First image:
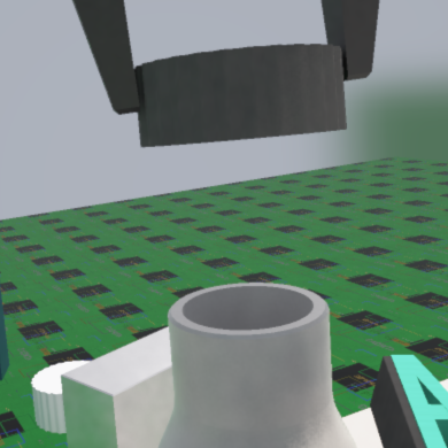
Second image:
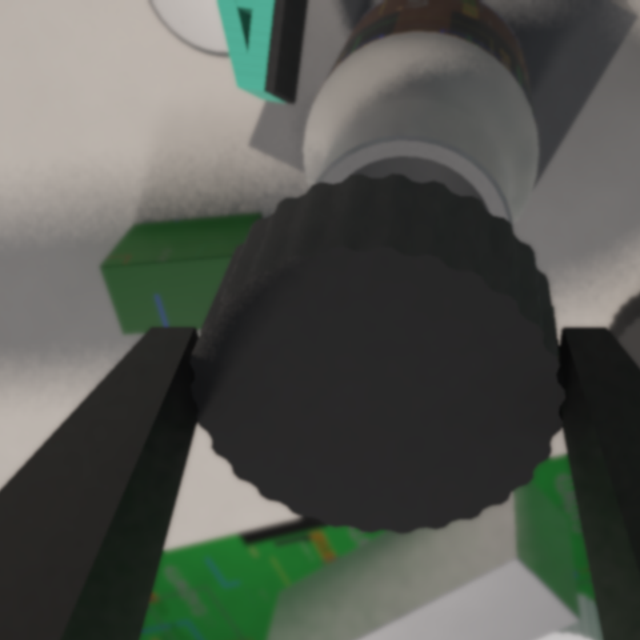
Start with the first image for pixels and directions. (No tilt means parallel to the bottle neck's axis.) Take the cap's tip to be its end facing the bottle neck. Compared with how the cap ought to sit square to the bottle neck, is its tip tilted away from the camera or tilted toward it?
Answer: Toward it
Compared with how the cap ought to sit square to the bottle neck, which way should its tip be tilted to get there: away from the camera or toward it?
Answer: Away from the camera
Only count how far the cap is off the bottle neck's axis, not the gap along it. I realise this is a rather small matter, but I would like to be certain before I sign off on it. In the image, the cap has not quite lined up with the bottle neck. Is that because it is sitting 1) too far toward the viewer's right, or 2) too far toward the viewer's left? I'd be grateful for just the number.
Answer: 1
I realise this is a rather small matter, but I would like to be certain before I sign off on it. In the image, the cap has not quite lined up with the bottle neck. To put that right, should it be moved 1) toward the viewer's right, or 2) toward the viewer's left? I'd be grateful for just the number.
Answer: 2
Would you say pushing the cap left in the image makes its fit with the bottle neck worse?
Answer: No
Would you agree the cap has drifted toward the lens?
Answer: Yes
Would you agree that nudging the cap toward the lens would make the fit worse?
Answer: Yes
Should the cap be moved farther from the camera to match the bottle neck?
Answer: Yes
